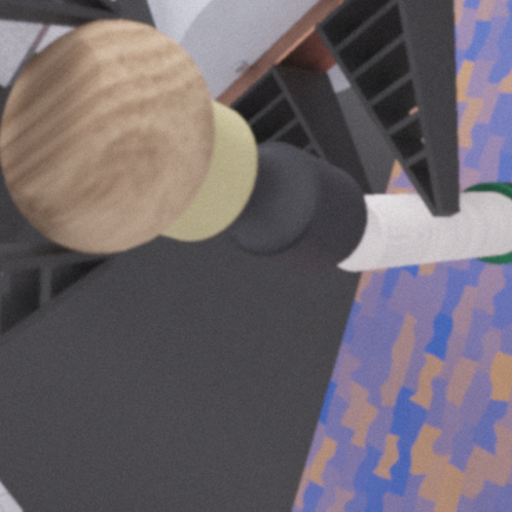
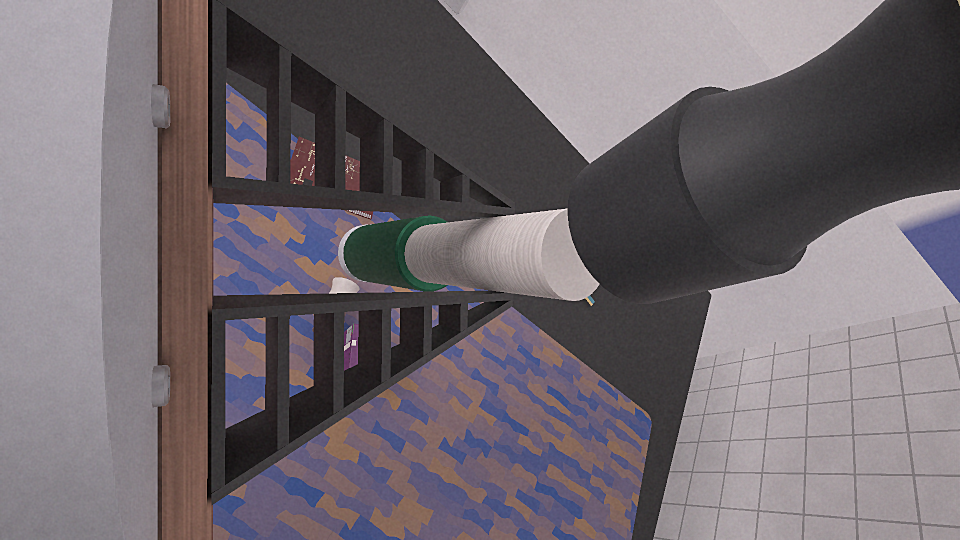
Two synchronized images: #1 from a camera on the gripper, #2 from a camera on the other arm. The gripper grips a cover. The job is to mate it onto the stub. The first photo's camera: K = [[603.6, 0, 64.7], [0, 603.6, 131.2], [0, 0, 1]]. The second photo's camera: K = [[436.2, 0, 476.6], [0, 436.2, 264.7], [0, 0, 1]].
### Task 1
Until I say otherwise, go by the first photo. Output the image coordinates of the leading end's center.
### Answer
[314, 216]

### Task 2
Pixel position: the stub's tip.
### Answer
[349, 233]

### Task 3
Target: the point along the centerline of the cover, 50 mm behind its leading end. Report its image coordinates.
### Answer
[154, 154]

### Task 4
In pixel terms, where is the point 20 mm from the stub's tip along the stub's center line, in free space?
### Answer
[284, 237]

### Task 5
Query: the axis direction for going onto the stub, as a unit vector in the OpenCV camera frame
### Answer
[0.89, 0.03, 0.46]

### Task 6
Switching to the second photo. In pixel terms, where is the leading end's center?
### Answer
[629, 229]

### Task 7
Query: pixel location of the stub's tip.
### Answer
[576, 254]

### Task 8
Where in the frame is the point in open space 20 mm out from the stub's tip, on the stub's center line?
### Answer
[681, 255]

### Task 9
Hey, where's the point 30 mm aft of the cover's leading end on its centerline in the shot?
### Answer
[873, 119]

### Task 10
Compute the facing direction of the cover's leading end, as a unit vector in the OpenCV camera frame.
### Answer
[-0.41, 0.25, 0.87]

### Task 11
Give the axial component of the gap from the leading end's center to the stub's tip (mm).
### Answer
13.4 mm

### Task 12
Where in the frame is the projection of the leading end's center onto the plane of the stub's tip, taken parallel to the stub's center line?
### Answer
[565, 232]

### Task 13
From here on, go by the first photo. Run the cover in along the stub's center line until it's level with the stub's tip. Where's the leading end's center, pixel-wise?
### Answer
[356, 214]

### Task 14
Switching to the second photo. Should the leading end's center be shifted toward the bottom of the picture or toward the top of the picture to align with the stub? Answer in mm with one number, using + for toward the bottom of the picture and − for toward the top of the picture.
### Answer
3.9

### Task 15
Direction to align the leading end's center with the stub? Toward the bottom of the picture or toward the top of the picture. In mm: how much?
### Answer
Down, 3.9 mm

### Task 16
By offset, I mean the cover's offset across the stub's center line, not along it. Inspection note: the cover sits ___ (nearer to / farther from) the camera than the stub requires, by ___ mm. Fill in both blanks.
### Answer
Nearer to, 2.6 mm

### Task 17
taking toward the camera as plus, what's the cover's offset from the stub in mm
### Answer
+2.6 mm

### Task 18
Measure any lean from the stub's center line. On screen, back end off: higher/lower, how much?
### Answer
Higher, 16°

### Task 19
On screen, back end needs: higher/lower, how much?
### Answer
Lower, 16°

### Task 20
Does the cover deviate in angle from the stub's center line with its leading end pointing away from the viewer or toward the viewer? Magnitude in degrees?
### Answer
Away, 7 degrees

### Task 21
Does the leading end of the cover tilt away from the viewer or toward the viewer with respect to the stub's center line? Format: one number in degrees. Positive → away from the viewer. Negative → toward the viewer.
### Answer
7
